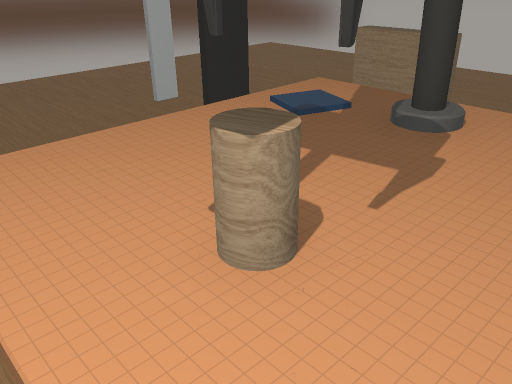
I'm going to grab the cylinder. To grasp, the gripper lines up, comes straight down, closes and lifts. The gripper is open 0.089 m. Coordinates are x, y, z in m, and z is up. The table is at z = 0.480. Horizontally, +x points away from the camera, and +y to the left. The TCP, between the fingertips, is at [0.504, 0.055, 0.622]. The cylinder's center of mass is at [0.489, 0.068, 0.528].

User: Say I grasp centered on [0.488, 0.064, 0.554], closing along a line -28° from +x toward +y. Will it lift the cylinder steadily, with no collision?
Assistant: Yes.
